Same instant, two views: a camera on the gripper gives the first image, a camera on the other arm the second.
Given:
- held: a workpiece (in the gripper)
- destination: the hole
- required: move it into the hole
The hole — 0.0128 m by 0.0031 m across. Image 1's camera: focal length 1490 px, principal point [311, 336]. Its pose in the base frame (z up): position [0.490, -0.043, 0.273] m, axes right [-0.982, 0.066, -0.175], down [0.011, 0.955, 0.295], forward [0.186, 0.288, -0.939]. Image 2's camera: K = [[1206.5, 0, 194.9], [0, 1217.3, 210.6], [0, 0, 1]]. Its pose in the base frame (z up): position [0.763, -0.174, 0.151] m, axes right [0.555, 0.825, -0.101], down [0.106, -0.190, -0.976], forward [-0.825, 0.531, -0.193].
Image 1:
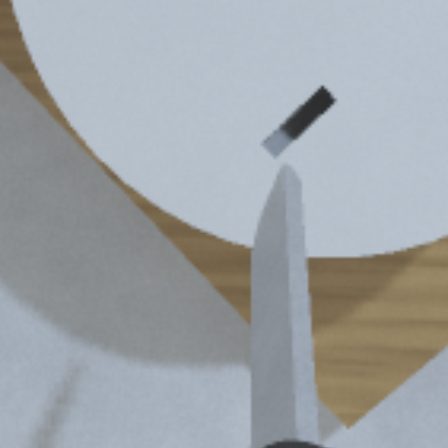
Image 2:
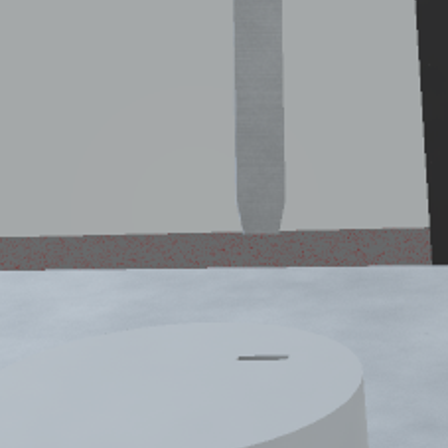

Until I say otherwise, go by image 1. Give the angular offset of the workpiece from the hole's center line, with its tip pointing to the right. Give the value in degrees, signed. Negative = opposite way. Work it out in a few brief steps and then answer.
Tip at [274, 192]
50 mm back along its center line: [281, 400]
If it were straight, that would be at [173, 297]
The difference has a component of 101.1 px to the right
At about 9.88 px/mm, that's 101.1 / 9.88 = 10.2 mm
Its back end leans asin(10.2 / 50) = 12° that way, so its tip points to the left
Answer: -12

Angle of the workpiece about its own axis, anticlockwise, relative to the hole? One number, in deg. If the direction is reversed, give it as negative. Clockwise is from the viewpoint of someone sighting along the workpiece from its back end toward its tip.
+24

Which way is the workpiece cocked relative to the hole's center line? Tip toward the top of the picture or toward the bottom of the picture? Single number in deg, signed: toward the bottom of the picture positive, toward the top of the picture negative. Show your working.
Tip at [274, 192]
50 mm back along its center line: [281, 400]
If it were straight, that would be at [173, 297]
The difference has a component of 104.6 px toward the bottom of the picture
At about 9.63 px/mm, that's 104.6 / 9.63 = 10.9 mm
Its back end leans asin(10.9 / 50) = 13° that way, so its tip points toward the top of the picture
Answer: -13

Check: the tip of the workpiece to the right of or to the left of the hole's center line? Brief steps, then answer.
Tip at [274, 192], hole at [298, 122]
Gap along the axis ≈ 29.8 mm
Pushed straight in, it lands at [314, 151]
Its miss has a component of 15.8 px to the right
Scale that way ≈ 6.67 px/mm
Offset = 15.8 / 6.67 = 2.4 mm
Answer: Right

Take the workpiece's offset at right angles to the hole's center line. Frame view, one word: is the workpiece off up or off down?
down

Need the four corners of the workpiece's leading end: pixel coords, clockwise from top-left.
[282, 162], [290, 165], [266, 222], [259, 219]

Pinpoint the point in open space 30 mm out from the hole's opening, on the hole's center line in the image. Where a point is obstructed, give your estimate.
[255, 159]

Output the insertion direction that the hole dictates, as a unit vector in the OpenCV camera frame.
[0.17, -0.29, 0.94]

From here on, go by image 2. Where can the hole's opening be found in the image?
[262, 357]

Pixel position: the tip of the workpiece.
[261, 234]

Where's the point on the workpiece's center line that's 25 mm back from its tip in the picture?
[259, 131]

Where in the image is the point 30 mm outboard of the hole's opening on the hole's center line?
[251, 237]

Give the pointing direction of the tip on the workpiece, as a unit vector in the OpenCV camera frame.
[0.01, 1.00, -0.09]

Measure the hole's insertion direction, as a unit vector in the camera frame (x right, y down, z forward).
[0.10, 0.98, 0.19]

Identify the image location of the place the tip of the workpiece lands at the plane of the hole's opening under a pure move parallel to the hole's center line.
[271, 351]
